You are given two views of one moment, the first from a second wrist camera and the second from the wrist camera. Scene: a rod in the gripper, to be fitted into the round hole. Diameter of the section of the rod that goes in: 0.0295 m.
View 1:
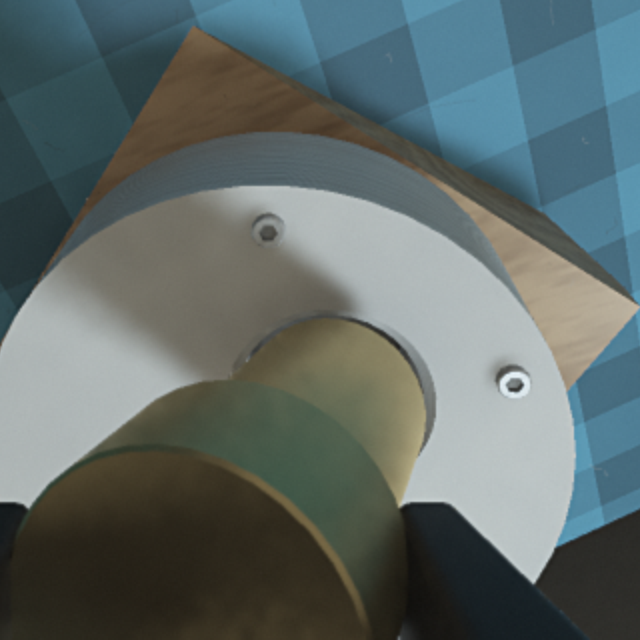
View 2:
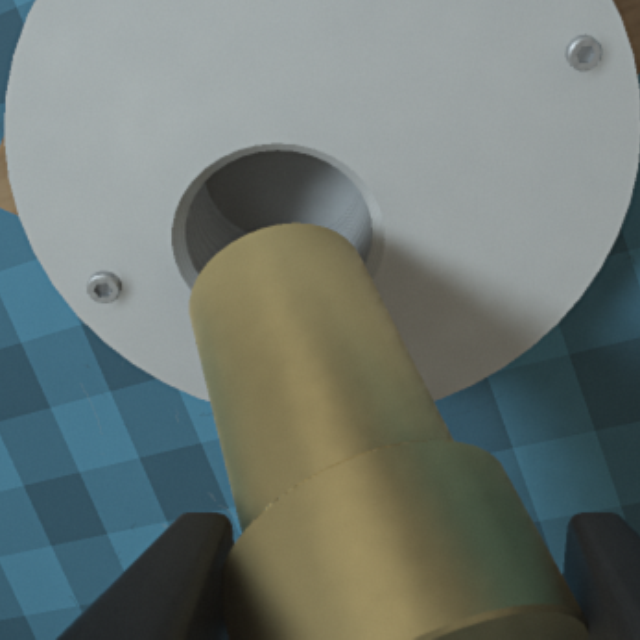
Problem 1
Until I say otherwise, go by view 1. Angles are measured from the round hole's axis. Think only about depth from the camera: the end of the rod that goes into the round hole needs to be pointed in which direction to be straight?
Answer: Toward the camera

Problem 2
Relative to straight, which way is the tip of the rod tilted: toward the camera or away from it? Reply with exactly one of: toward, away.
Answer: away

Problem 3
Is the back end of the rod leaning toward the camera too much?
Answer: Yes

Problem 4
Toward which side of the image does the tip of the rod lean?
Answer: Right

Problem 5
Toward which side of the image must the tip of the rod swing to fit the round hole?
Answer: Left

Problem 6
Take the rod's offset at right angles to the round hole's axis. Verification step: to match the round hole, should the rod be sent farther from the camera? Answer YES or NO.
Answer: YES

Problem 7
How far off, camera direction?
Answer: 5.0 mm too close to the camera.
